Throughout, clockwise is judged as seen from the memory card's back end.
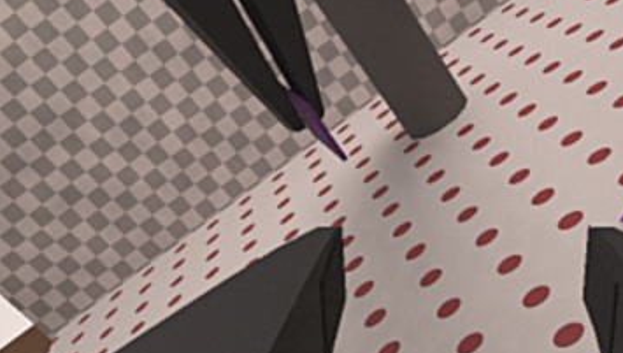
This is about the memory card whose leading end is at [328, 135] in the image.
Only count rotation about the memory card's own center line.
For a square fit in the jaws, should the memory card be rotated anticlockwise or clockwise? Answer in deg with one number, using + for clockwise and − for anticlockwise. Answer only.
-9
